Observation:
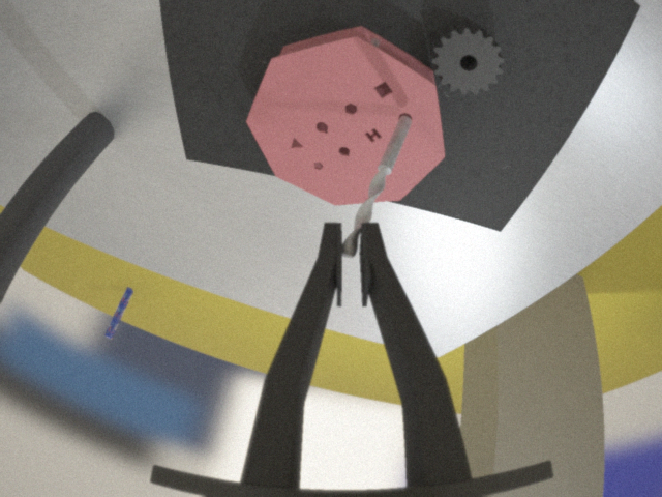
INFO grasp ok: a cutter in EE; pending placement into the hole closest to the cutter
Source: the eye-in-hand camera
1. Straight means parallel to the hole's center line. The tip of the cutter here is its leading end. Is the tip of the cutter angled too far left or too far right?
Too far right
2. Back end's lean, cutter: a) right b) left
b
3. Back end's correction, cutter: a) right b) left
a
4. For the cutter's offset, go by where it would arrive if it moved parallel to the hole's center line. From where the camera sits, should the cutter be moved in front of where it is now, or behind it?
behind
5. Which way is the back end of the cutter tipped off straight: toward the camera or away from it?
The back end is tipped away from the camera.
